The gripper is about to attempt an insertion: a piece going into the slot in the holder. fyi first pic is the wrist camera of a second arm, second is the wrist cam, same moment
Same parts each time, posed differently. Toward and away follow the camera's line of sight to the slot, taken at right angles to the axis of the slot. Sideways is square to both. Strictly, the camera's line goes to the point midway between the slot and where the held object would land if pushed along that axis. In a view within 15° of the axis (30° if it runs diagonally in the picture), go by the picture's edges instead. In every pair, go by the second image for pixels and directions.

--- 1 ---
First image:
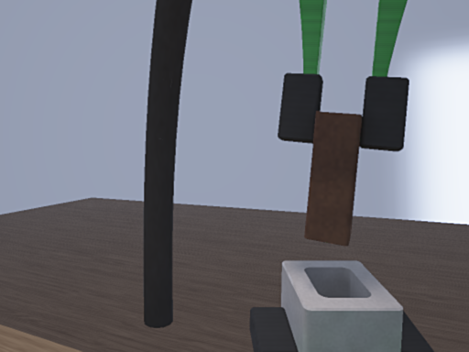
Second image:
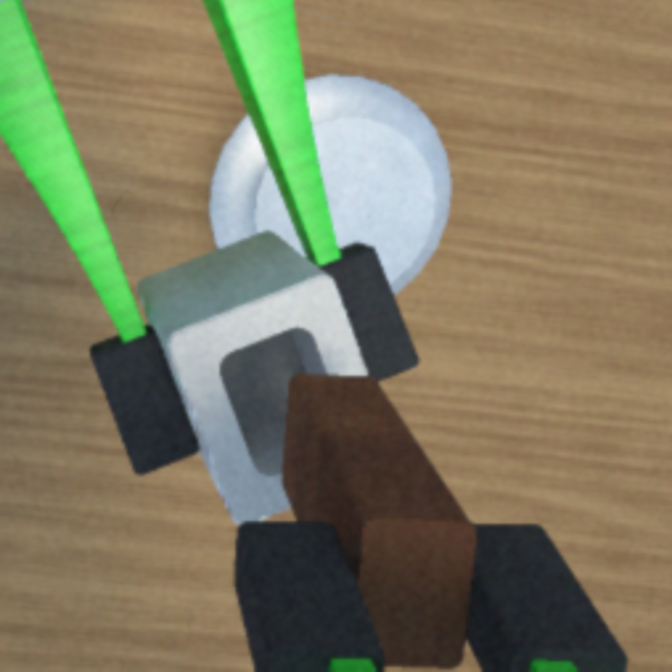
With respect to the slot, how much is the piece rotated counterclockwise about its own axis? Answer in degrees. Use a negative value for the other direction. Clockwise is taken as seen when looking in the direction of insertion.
-23
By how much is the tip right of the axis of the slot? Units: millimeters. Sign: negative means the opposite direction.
2.1
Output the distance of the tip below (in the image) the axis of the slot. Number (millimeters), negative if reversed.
-0.4
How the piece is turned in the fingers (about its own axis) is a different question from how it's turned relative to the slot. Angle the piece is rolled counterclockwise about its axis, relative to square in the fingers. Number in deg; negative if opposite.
-2
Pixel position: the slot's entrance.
(283, 401)

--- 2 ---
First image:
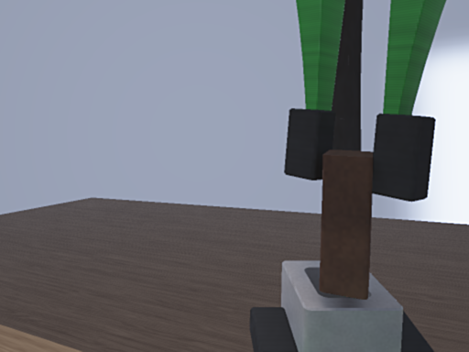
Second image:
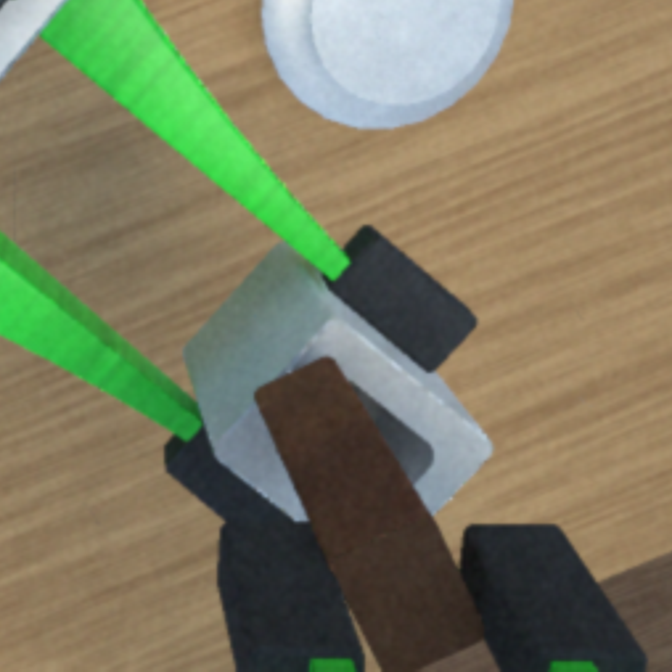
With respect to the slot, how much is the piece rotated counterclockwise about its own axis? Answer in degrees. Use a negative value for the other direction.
-24
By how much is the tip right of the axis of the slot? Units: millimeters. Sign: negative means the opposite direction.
-2.4
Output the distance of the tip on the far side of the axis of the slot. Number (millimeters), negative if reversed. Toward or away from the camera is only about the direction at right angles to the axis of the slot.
-7.3
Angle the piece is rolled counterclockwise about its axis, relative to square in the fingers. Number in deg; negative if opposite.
27
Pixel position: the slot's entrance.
(354, 451)

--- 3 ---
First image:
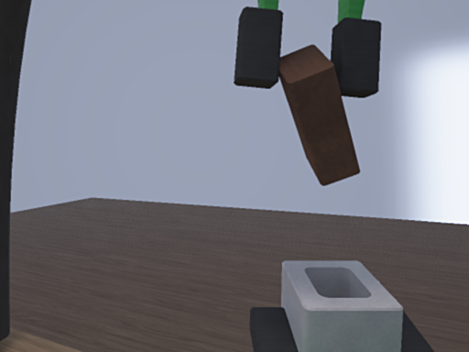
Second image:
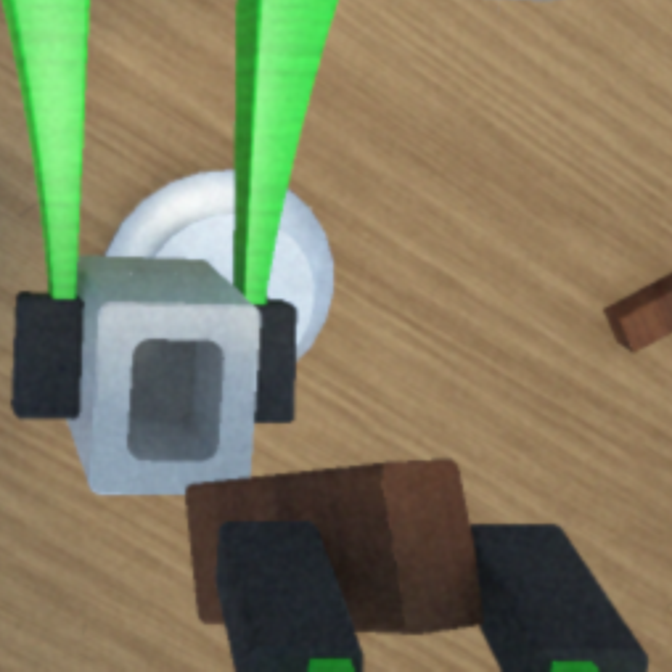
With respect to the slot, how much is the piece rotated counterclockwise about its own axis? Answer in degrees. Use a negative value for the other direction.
-1
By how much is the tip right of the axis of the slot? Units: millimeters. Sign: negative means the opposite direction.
-3.6
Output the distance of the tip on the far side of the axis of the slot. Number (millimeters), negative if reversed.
5.3
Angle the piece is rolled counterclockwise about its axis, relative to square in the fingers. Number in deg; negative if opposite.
5
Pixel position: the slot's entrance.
(175, 400)

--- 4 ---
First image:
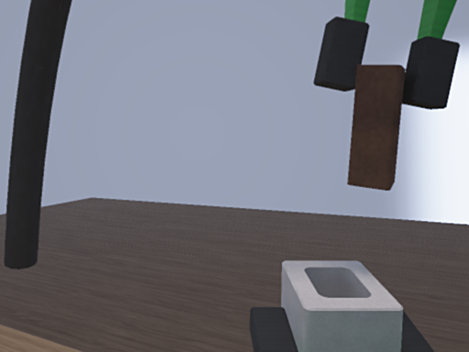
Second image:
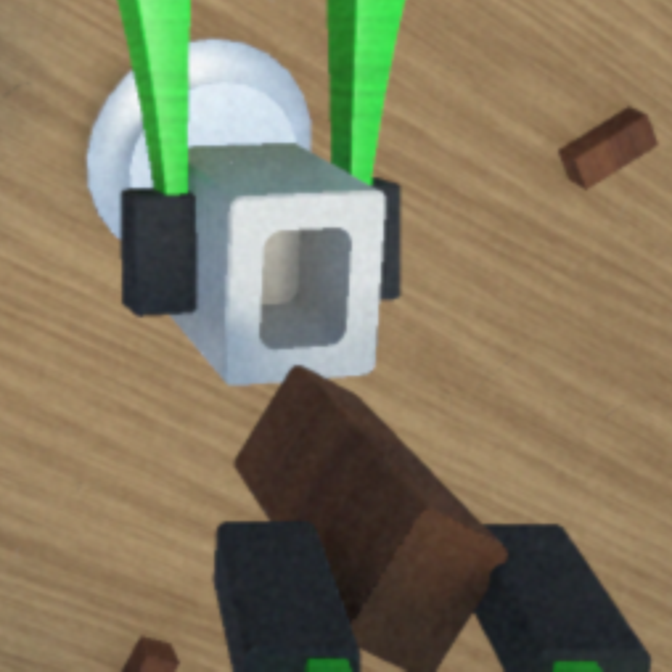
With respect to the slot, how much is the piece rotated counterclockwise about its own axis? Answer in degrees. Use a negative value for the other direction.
-30
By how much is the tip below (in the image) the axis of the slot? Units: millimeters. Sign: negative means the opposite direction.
13.2
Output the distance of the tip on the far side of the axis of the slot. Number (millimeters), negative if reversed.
-2.6
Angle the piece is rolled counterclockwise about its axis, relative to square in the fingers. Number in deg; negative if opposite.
-30
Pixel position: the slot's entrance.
(305, 288)
